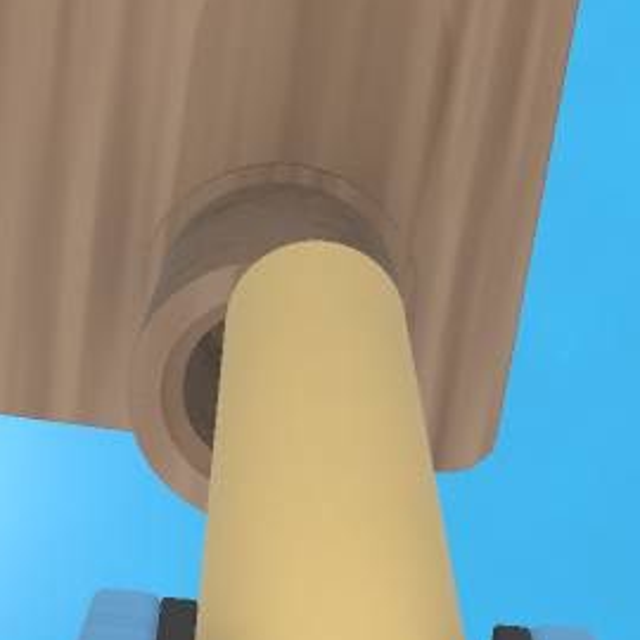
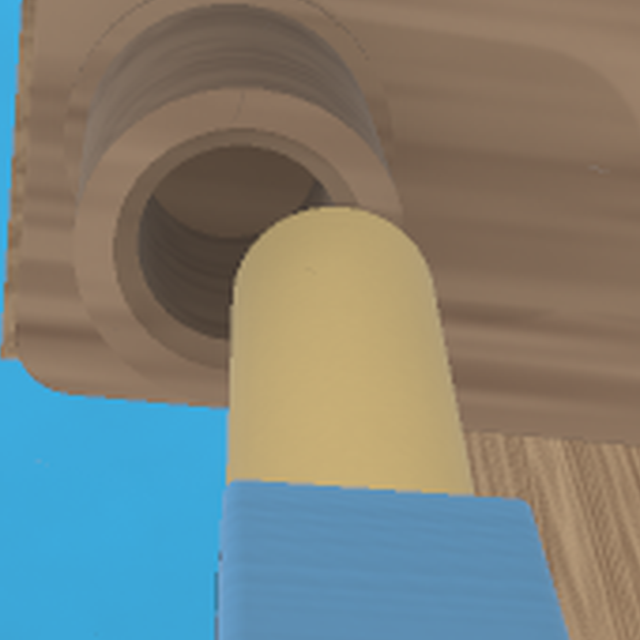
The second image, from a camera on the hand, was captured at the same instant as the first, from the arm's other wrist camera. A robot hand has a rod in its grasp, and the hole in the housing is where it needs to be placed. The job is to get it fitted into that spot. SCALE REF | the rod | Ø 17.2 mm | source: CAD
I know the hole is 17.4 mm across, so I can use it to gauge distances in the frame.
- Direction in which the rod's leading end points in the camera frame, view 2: [-0.07, -0.47, 0.88]
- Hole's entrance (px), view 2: (241, 253)
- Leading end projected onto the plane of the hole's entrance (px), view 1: (315, 324)
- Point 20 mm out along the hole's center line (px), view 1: (261, 483)
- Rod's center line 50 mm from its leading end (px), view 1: (327, 596)
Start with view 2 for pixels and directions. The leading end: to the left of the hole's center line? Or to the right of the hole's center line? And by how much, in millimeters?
Right, 7 mm
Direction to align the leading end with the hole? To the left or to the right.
Left
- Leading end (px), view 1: (315, 326)
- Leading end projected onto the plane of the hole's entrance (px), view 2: (333, 300)
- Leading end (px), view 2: (333, 303)
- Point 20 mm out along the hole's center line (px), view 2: (251, 339)
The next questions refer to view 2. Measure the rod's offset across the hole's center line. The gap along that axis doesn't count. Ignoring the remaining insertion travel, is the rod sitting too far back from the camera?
Yes.
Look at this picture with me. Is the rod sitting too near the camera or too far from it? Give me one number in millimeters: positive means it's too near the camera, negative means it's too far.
-5 mm
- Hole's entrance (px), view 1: (269, 398)
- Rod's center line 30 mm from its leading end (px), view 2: (346, 457)
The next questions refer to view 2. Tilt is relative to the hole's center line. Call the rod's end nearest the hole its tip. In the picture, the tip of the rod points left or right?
right
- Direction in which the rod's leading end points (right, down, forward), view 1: [0.00, -0.37, 0.93]
